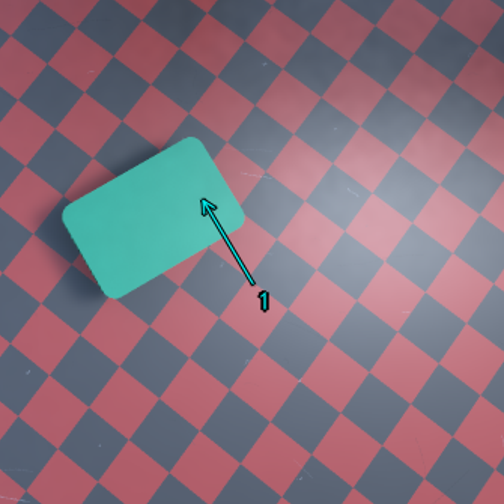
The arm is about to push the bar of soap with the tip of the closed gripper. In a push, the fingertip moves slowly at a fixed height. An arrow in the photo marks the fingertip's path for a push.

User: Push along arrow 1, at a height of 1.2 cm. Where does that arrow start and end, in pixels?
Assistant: From (252, 283) to (203, 200)

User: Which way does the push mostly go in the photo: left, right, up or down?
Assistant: up

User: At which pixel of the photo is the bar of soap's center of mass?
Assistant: (150, 217)

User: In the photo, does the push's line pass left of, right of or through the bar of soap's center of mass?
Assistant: Right of it

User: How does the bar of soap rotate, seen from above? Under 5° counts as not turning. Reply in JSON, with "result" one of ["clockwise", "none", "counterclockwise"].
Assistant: {"result": "counterclockwise"}
